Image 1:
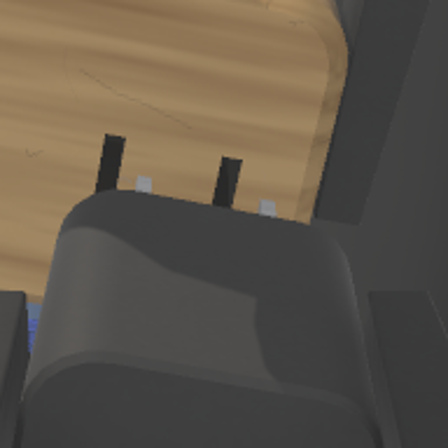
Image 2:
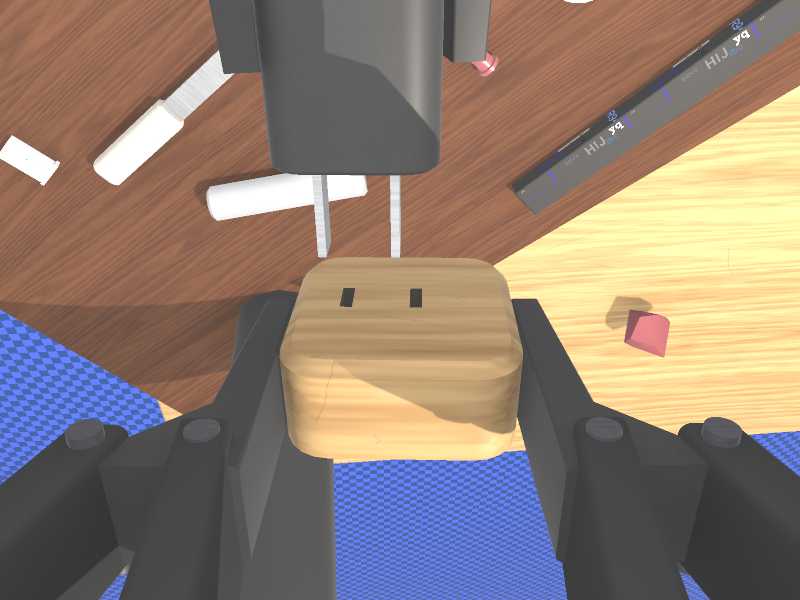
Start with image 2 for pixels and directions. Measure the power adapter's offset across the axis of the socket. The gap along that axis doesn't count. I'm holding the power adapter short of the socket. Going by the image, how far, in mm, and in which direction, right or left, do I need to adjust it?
3.6 mm, right
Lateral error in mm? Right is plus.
-3.6 mm
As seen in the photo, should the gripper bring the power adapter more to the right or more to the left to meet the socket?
It should bring it more to the right.
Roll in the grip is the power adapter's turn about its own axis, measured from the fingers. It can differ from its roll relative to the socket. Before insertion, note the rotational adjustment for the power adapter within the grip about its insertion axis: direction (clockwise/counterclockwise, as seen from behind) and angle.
Counterclockwise, 11°
